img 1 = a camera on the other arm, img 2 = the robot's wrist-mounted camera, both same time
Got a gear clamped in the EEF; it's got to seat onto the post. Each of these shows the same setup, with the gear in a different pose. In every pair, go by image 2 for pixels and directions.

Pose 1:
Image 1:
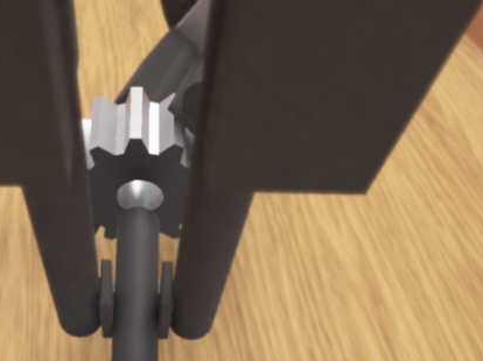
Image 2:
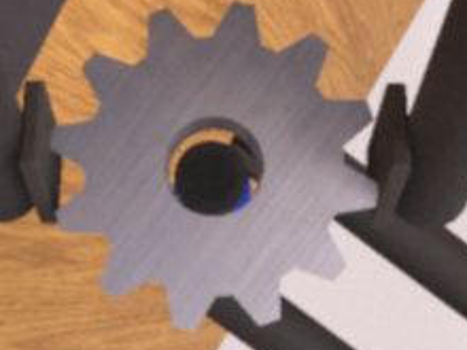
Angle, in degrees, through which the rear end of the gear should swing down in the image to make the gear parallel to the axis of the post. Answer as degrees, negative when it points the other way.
0
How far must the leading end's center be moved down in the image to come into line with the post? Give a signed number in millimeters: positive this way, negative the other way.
0
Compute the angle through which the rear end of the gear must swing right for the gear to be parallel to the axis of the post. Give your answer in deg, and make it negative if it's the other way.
0
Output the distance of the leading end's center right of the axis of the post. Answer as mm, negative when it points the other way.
0

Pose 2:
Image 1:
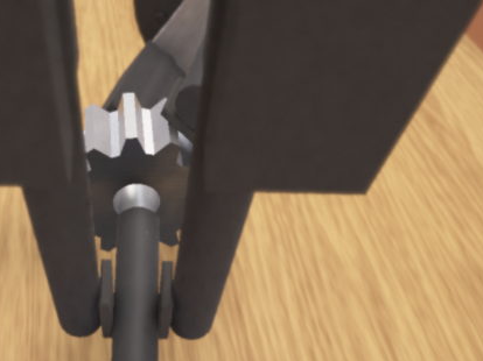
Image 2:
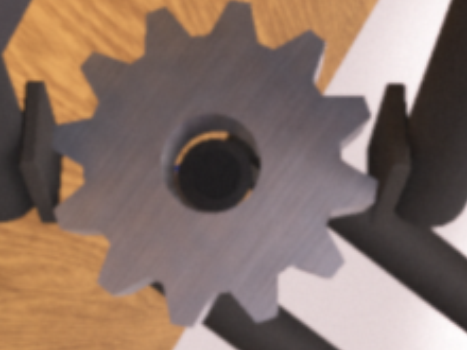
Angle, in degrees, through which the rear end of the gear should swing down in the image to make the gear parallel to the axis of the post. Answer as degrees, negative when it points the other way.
0
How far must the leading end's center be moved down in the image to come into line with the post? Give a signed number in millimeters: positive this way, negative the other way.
-1
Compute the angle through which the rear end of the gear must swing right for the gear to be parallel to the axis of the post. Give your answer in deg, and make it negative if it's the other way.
7
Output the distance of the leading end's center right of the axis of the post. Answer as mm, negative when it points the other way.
0
